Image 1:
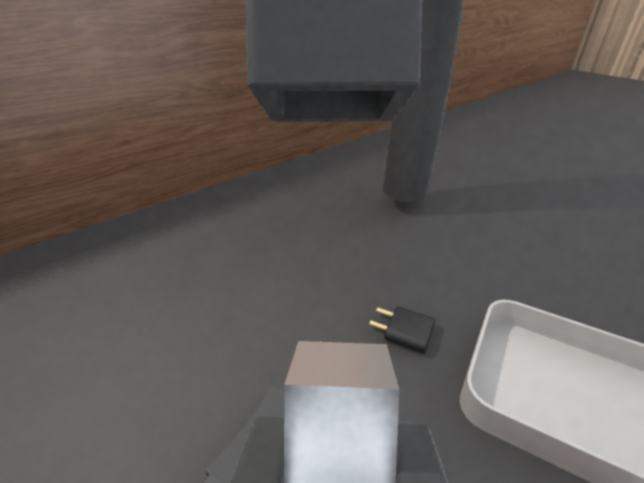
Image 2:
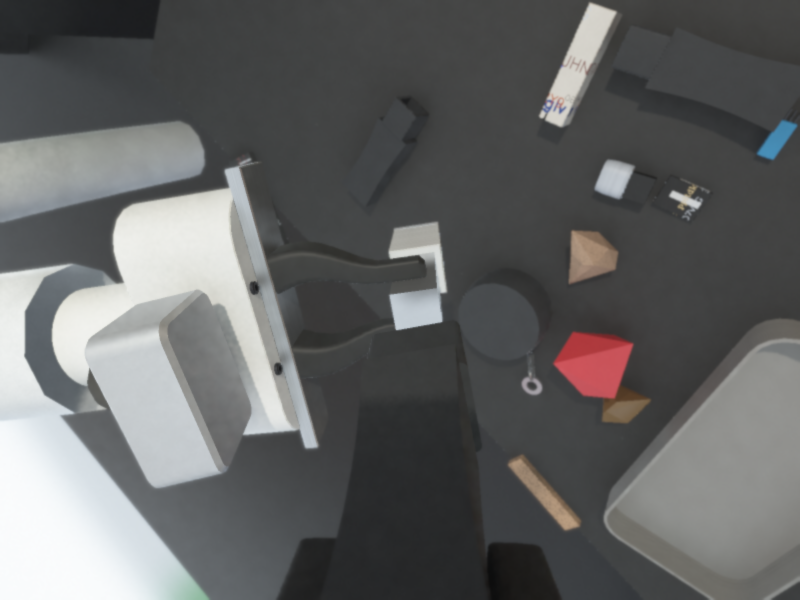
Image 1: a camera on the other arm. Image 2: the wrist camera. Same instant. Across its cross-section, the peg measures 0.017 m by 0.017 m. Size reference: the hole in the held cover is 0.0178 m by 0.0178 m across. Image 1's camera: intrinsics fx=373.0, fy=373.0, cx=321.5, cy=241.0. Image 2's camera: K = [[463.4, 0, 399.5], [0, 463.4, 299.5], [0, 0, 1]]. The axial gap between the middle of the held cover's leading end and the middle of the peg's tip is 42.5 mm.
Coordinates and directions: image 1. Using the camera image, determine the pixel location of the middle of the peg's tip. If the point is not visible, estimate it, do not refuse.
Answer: (341, 361)
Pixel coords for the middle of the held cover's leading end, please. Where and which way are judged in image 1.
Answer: (332, 106)
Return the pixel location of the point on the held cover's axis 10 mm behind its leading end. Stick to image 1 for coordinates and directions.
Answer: (332, 42)
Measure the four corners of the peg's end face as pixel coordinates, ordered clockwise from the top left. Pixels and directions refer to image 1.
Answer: (298, 341), (386, 344), (399, 389), (284, 384)
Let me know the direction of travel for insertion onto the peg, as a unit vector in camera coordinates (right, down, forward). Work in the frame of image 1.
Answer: [-0.01, 0.99, 0.12]
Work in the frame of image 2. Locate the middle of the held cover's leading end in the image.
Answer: (422, 365)
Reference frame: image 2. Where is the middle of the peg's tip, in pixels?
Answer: (416, 313)
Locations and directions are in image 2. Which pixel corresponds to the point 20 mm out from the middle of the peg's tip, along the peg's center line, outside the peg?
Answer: (416, 338)
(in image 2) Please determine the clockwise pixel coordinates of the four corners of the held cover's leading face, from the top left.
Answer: (370, 334), (458, 318), (472, 395), (389, 409)
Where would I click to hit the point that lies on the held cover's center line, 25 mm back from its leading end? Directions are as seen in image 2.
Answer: (422, 420)
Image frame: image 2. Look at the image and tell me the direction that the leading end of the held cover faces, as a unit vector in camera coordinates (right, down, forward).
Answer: [0.04, -0.35, 0.94]
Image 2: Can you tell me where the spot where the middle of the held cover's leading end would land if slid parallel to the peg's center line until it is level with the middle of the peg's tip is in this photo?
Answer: (422, 306)
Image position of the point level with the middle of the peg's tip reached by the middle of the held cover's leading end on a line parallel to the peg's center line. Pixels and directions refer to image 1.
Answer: (328, 355)
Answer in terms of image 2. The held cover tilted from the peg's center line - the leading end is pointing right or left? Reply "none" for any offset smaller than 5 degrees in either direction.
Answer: none
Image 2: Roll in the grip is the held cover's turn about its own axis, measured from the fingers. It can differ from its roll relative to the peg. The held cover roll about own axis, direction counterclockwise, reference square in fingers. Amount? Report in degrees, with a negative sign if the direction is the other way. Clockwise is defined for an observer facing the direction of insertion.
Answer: 11
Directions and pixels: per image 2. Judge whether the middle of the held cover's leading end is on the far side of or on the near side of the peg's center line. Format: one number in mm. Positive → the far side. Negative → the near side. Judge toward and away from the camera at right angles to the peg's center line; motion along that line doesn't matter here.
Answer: -2.7
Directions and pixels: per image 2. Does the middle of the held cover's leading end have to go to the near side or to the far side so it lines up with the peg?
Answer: far side
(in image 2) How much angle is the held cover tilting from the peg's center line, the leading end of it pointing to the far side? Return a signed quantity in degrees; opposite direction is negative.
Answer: 1
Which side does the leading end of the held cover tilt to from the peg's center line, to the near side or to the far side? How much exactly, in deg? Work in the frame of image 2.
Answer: 1 degree to the far side
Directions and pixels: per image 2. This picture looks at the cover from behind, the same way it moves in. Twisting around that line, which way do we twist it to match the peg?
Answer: Clockwise.
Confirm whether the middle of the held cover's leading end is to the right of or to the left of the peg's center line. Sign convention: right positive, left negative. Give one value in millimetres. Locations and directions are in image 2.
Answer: 2.0
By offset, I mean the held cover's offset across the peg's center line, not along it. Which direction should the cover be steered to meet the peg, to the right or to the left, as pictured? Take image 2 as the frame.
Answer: It should be steered to the left.
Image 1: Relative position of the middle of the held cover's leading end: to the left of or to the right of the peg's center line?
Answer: left
